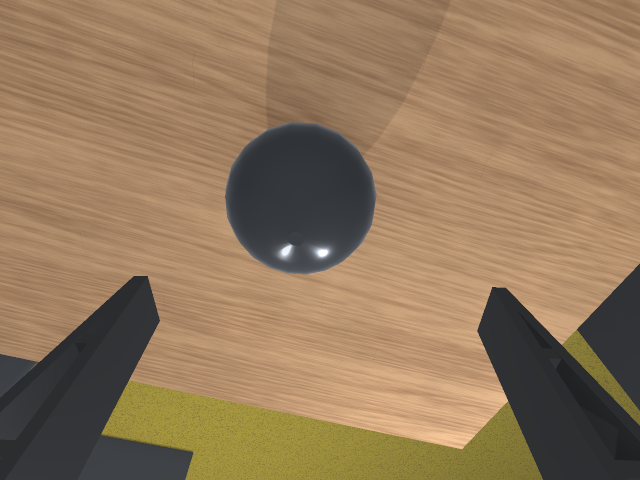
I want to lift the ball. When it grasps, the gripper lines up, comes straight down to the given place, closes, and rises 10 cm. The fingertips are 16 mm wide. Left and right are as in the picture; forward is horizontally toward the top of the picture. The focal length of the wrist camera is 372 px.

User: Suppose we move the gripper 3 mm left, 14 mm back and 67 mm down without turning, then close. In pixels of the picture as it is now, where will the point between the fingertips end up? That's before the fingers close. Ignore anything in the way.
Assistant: (316, 227)

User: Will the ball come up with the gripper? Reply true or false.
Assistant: true

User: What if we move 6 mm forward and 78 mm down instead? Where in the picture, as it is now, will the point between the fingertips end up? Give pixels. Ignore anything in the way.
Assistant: (322, 177)

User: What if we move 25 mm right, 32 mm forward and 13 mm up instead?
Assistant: (438, 230)

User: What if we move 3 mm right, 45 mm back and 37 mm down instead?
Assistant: (328, 325)

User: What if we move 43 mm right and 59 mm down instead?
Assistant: (425, 209)

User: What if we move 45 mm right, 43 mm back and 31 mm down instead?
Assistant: (431, 334)

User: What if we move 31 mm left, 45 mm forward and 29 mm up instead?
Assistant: (109, 203)

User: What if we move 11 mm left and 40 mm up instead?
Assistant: (257, 445)
